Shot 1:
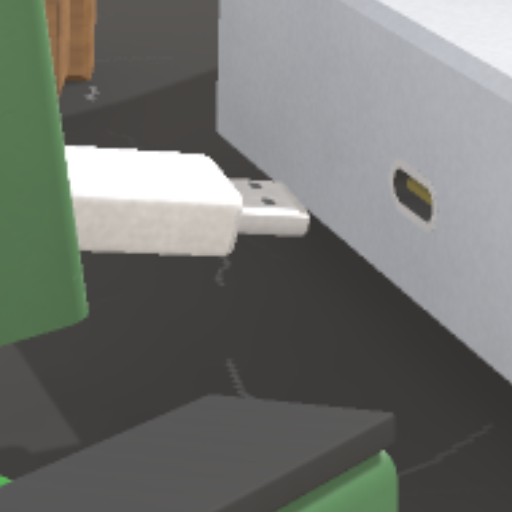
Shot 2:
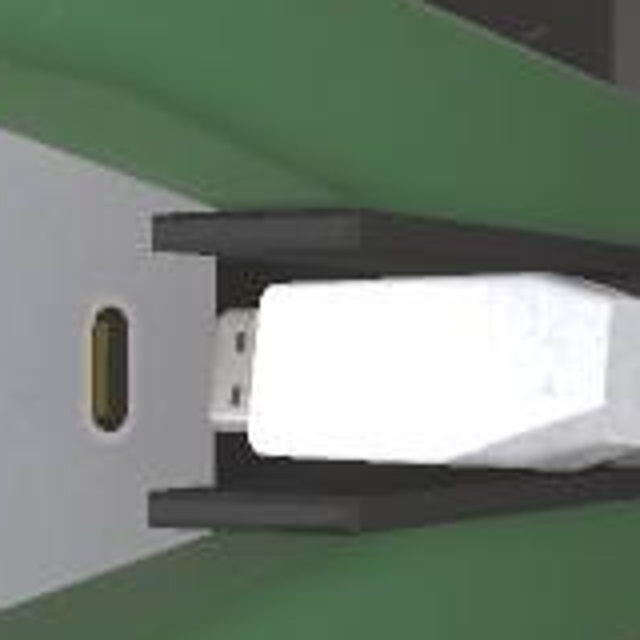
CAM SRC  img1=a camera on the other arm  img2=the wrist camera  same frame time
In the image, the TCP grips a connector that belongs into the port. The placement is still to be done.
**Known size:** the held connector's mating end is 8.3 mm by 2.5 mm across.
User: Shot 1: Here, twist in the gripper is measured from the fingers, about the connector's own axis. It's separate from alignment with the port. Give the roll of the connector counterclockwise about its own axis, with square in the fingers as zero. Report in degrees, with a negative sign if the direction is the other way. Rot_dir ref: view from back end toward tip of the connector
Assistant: -5
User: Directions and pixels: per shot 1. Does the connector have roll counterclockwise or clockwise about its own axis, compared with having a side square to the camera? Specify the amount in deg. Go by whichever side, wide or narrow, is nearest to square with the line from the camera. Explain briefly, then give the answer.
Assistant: Across its tip, its midline runs from [290, 221] to [297, 195]
Square to the camera, that would run from [292, 223] to [295, 194]
So it's rolled about 22° clockwise
So: Clockwise, 22°
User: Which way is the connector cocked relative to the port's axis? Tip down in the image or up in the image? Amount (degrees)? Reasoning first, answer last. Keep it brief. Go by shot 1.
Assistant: Tip at [294, 208]
10 mm back along its center line: [186, 203]
If it were straight, that would be at [184, 221]
The difference has a component of 18.4 px up in the image
At about 11.69 px/mm, that's 18.4 / 11.69 = 1.6 mm
Its back end leans asin(1.6 / 10) = 9° that way, so its tip points down in the image
So: Down, 9°
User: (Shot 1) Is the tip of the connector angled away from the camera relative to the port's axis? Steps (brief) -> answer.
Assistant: If it were straight, the connector would be seen about 70° from end-on
It's seen about 67° from end-on
Its back end leans 70 - 67 = 3° toward the camera, so its tip points away from the camera
So: Yes
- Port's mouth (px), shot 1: [413, 194]
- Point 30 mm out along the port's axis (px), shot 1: [87, 234]
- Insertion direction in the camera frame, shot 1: [0.88, -0.03, 0.47]
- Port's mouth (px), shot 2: [110, 369]
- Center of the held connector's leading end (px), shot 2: [225, 371]
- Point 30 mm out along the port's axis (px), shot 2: [434, 370]
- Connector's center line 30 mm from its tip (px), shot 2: [521, 371]
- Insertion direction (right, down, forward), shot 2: [-0.87, 0.01, 0.49]
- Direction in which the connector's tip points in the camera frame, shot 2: [-0.77, 0.01, 0.63]
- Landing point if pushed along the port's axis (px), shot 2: [110, 370]
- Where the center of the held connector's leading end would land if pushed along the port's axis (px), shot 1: [412, 194]
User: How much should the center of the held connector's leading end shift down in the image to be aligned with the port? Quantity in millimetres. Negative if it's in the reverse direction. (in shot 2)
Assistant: -0.1
